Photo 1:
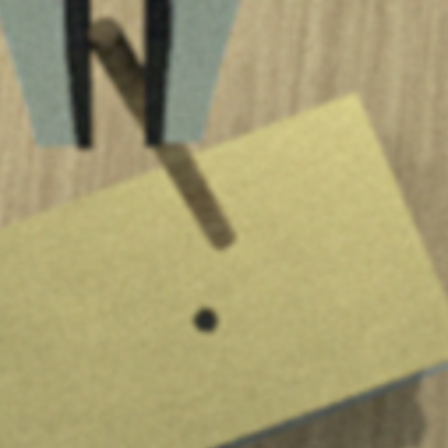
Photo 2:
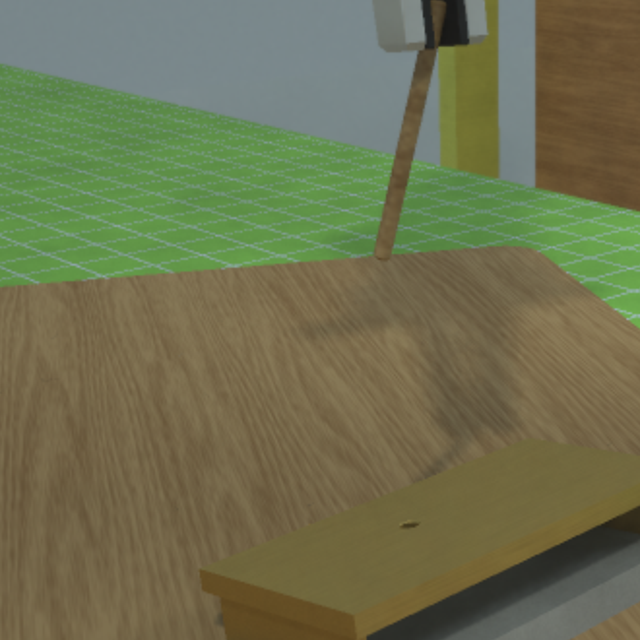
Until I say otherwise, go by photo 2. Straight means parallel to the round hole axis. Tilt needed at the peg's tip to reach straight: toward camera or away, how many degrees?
Toward, 5.2°

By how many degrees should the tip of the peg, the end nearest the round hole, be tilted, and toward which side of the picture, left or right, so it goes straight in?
19.3° to the right

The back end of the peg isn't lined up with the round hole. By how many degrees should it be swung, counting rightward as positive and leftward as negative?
-19.3°

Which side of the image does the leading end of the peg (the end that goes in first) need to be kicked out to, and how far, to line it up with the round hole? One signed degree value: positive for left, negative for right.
-19.3°

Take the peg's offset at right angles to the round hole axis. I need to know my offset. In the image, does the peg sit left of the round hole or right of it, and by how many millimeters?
Right of it, 1.5 mm

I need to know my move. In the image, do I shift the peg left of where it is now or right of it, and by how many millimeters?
Left of it, 1.5 mm

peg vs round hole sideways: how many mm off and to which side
1.5 mm, right
